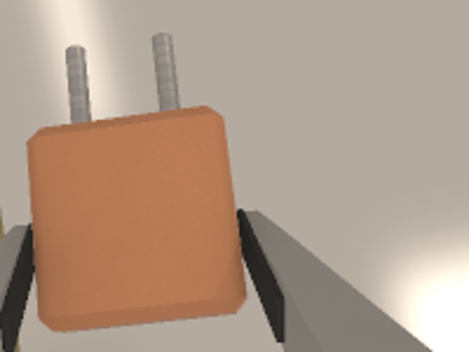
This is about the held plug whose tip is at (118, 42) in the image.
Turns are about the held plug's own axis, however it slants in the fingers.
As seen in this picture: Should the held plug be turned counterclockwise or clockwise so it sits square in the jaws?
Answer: clockwise
